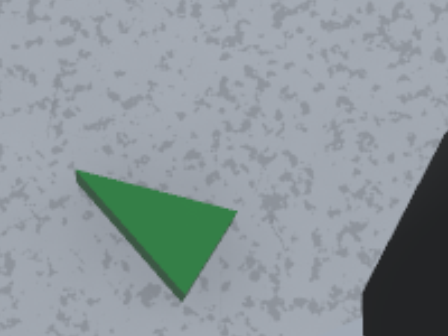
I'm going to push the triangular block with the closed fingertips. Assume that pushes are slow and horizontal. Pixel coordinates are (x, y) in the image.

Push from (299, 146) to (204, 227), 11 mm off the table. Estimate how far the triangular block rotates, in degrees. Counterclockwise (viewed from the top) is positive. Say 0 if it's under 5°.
-39
